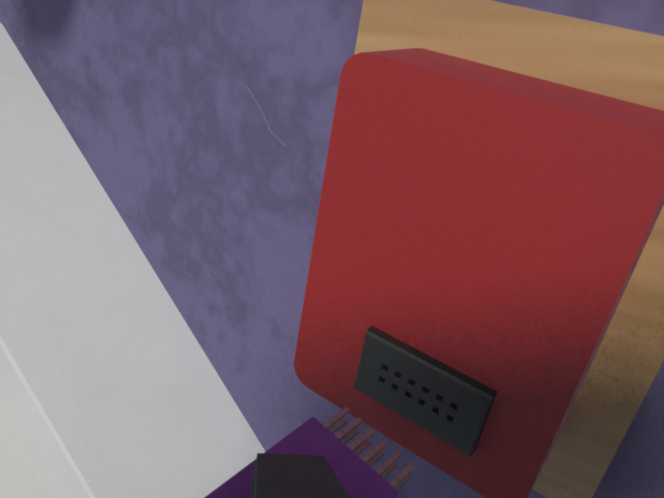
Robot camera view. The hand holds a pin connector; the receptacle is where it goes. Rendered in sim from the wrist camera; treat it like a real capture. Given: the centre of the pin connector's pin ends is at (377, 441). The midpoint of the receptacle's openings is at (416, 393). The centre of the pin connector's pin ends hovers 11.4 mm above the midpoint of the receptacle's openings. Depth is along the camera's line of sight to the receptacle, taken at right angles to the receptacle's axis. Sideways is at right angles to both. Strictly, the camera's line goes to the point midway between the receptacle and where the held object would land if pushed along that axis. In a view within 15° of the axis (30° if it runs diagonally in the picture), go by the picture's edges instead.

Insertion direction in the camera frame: [0.57, -0.30, 0.77]
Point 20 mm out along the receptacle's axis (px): (348, 464)
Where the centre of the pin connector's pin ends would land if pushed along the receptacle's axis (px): (413, 403)
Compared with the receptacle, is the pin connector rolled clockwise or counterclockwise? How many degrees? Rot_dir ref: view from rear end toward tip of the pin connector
4.5° clockwise
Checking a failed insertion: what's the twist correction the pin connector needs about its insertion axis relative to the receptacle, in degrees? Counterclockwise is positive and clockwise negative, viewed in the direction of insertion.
4.5°
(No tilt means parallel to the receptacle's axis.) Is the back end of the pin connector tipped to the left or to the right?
left
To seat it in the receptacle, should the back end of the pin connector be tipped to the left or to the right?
right
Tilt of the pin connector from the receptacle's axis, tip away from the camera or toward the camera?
Toward
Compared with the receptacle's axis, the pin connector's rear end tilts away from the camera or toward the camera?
Away
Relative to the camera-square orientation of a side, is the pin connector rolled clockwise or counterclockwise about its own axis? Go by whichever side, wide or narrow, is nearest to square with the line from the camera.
Counterclockwise
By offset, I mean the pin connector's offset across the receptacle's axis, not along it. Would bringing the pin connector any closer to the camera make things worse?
No
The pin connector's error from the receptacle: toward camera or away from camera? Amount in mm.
Away from camera, 2 mm.
